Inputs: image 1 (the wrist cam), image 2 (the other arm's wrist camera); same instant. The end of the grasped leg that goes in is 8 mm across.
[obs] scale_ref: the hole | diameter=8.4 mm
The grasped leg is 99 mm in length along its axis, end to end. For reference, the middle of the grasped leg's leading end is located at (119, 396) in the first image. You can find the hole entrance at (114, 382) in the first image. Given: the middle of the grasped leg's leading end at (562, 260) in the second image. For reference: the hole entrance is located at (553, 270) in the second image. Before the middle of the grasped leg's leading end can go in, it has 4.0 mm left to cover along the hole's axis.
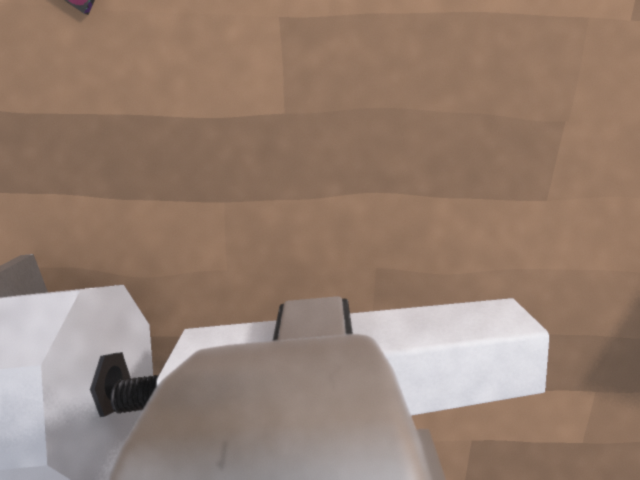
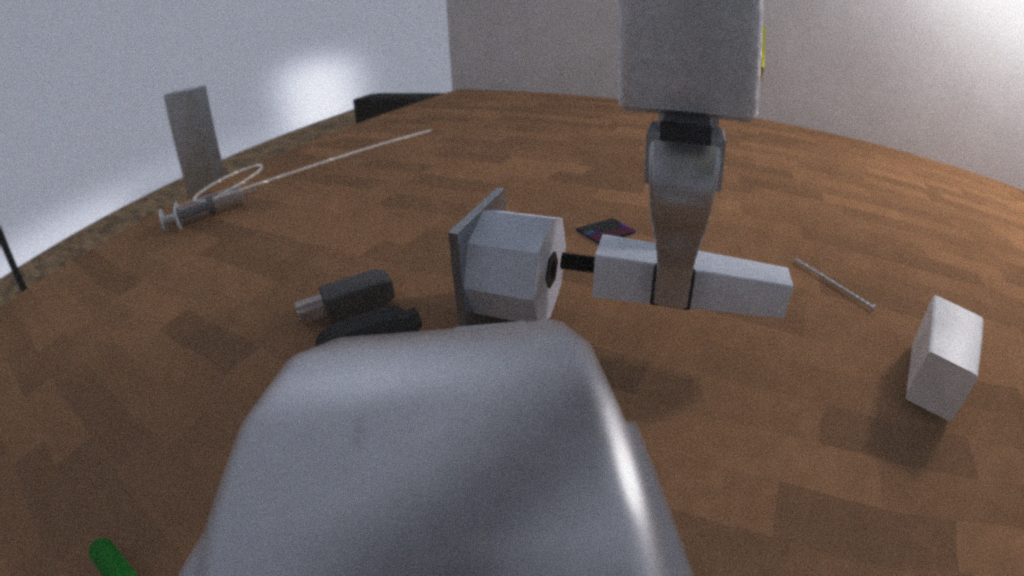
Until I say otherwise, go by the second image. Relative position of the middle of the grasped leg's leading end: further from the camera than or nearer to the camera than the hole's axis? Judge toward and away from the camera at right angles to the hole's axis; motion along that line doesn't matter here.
Nearer
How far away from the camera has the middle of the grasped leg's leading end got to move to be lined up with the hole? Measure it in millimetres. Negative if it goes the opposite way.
+2.8
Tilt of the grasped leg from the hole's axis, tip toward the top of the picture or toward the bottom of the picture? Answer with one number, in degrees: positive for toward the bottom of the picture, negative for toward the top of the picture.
+1
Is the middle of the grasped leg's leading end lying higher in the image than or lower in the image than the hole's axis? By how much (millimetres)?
Higher, 4.8 mm
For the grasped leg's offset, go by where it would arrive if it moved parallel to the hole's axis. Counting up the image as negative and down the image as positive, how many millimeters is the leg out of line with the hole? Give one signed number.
-4.8 mm
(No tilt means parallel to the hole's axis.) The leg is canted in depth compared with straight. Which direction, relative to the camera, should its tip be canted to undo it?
Away from the camera
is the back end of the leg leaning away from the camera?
yes
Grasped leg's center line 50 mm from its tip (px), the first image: (322, 369)
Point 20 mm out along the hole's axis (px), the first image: (191, 374)
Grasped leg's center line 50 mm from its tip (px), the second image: (675, 276)
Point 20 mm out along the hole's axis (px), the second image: (596, 277)
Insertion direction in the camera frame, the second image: [-0.93, -0.16, 0.33]
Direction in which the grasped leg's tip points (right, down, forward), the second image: [-0.94, -0.14, 0.30]
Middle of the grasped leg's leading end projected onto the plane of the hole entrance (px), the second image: (553, 259)
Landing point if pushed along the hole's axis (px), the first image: (103, 397)
